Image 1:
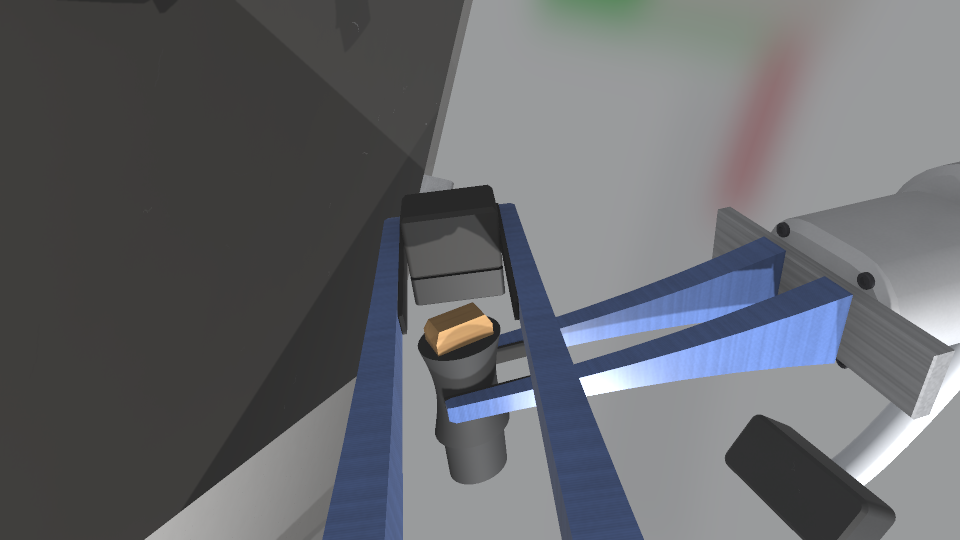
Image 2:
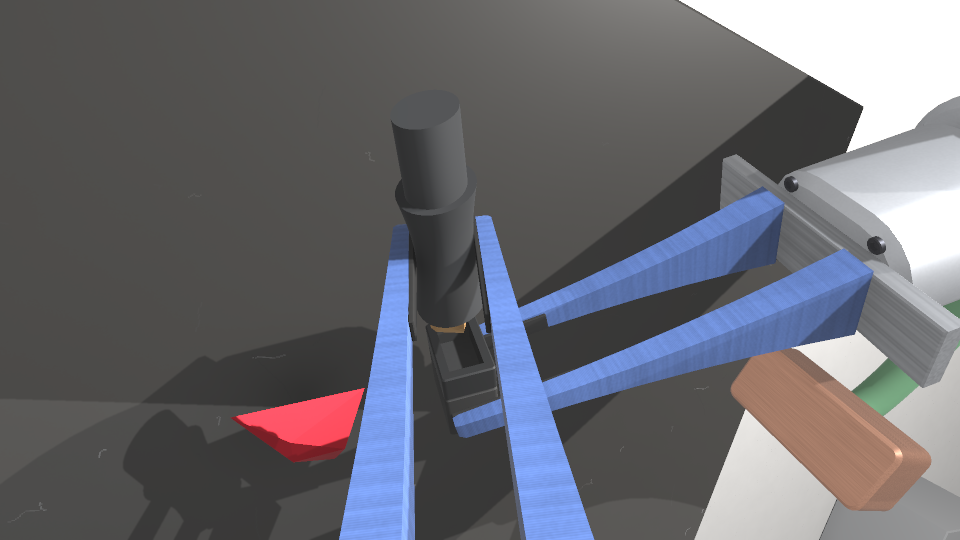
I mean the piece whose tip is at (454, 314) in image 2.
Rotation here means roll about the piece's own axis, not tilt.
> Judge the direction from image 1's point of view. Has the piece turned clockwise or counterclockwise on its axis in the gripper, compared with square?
Counterclockwise
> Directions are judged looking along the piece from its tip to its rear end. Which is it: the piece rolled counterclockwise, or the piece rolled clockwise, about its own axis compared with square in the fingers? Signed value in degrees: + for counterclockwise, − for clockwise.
+13
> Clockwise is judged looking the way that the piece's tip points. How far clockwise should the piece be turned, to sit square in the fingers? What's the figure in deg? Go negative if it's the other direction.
-13
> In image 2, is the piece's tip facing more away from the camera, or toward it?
Away
